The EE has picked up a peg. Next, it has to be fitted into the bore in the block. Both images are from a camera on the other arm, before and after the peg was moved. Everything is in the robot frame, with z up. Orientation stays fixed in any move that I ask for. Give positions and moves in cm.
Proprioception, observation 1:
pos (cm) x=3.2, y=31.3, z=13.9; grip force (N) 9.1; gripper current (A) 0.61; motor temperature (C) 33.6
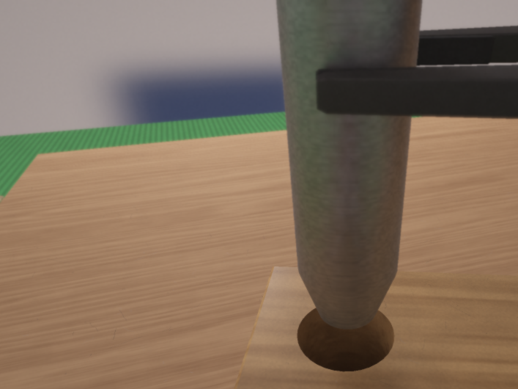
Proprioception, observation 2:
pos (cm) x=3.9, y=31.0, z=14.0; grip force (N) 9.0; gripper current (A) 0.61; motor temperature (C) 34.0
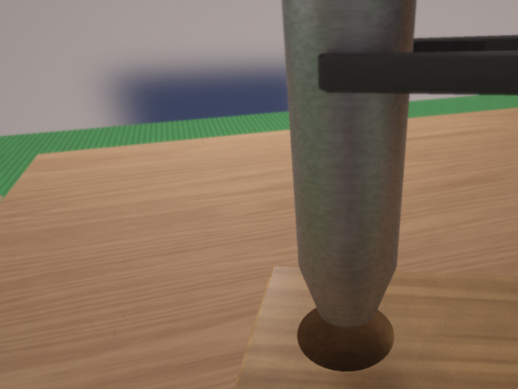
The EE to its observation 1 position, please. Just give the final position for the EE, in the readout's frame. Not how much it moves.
x=3.2, y=31.3, z=13.9

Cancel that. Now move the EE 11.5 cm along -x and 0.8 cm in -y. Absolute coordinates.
x=-7.6, y=30.2, z=14.0
